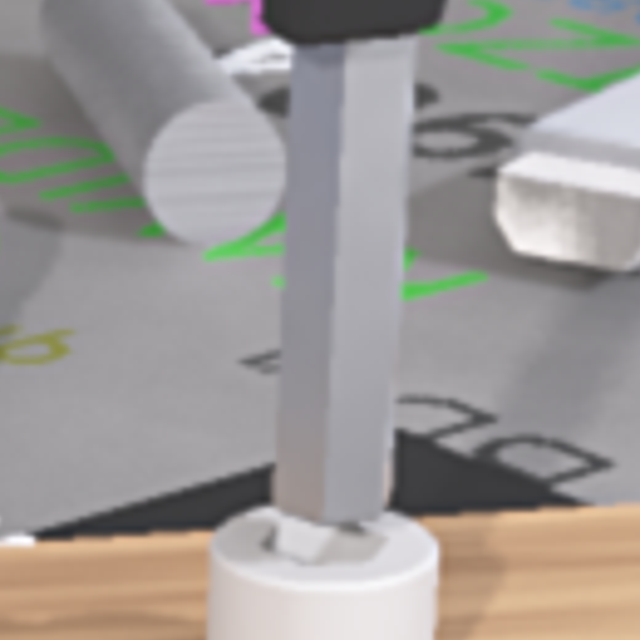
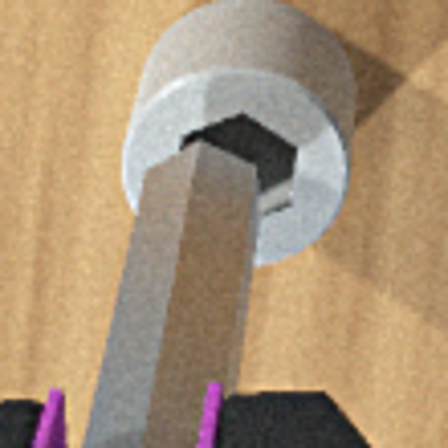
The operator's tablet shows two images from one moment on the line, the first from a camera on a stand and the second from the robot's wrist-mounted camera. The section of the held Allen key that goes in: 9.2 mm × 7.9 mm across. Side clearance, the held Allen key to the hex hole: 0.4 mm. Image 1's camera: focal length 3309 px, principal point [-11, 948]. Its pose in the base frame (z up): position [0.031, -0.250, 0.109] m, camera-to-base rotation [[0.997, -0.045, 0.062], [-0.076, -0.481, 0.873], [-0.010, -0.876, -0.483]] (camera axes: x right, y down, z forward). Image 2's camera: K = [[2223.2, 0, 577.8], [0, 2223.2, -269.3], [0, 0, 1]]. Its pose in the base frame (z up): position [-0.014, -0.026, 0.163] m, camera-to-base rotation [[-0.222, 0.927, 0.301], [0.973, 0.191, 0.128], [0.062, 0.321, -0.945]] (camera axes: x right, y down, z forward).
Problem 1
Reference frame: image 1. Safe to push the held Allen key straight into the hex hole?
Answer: No. Roll the held Allen key 8.8° clockwise, as seen from its tail end. Shift the held Allen key 2 mm away from the viewer. Then push it straight in.
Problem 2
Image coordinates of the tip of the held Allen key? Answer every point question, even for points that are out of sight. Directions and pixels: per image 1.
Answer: [331, 507]
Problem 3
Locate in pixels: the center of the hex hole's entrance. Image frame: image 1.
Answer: [324, 542]
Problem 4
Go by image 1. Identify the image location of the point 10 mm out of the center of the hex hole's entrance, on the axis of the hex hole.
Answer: [329, 413]
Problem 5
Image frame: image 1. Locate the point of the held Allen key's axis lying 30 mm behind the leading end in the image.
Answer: [351, 96]
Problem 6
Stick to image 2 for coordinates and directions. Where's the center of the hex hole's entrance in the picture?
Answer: [236, 171]
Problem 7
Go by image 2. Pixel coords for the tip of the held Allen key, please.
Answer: [203, 192]
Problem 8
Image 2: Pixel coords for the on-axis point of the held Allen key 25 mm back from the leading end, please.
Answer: [165, 403]
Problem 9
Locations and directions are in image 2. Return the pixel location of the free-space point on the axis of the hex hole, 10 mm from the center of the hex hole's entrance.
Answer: [224, 244]
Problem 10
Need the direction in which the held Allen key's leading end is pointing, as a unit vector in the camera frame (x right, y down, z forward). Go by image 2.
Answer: [-0.06, -0.33, 0.94]
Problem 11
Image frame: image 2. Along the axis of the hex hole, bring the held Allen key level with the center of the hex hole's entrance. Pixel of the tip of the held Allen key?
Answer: [208, 167]
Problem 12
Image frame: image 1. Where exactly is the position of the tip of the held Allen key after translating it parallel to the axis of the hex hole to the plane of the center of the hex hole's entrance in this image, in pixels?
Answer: [329, 552]
